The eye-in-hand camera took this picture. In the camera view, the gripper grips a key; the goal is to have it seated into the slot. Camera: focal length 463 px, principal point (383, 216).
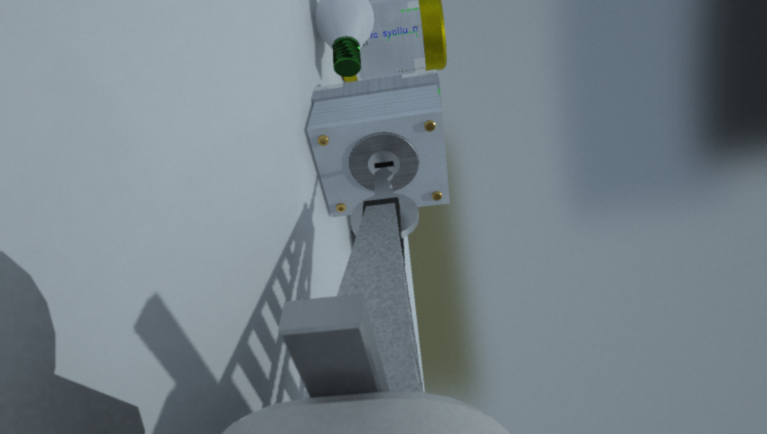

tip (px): (384, 169)
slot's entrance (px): (384, 164)
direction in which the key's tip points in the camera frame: [0.00, -0.63, 0.78]
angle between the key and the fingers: 0°
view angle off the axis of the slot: 33°
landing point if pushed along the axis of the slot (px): (384, 164)
